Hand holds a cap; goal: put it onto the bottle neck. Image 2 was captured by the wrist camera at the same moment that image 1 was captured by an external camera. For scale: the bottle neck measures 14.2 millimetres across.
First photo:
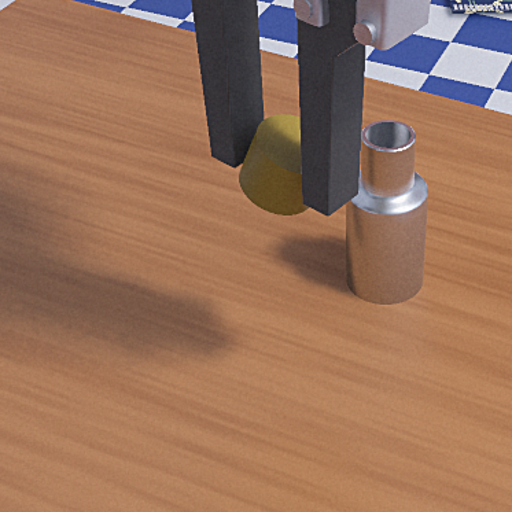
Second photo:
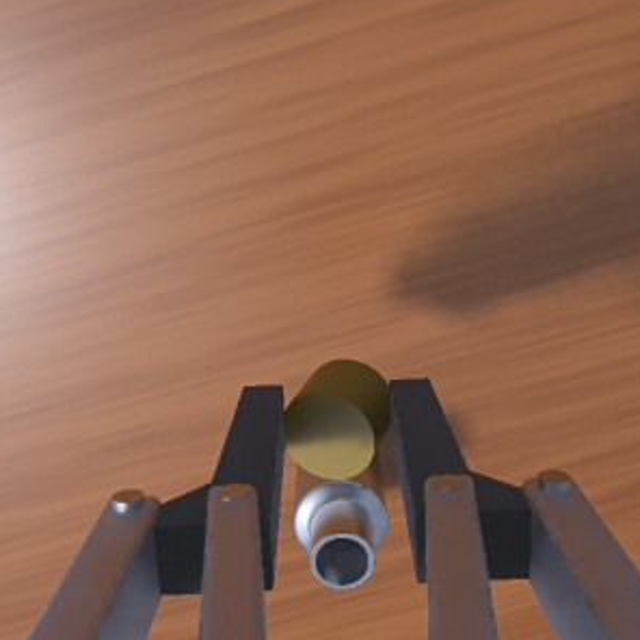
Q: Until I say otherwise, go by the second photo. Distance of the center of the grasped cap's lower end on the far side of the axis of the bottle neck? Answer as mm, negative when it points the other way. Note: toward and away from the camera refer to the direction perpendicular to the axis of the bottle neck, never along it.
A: -38.9
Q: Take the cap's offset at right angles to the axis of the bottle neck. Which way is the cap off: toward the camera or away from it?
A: Toward the camera, 38.9 mm.
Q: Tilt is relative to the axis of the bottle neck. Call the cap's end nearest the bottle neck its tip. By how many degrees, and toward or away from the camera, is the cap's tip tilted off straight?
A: 7 degrees, toward the camera.
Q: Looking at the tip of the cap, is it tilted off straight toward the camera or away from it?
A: Toward
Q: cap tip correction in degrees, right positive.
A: -20
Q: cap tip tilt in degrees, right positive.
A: 20
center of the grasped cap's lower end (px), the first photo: (276, 186)
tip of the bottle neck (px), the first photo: (388, 134)
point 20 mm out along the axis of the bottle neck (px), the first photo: (390, 68)
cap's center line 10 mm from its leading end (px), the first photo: (289, 157)
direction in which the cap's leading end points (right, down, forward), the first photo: [-0.38, 0.65, 0.66]
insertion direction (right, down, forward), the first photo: [-0.04, 0.78, 0.63]
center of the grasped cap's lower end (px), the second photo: (351, 400)
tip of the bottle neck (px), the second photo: (342, 561)
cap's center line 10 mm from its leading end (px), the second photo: (334, 425)
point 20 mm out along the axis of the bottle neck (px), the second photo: (344, 613)
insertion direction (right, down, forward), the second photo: [-0.02, -0.33, 0.95]
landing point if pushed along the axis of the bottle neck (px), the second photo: (350, 391)
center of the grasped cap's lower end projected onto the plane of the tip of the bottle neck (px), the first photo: (277, 202)
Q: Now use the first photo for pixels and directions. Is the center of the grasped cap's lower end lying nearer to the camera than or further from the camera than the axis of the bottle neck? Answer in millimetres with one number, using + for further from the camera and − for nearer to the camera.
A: -27.8
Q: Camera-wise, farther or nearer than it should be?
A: Nearer
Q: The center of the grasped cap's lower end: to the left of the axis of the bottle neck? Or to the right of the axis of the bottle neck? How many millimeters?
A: left, 27.5 mm
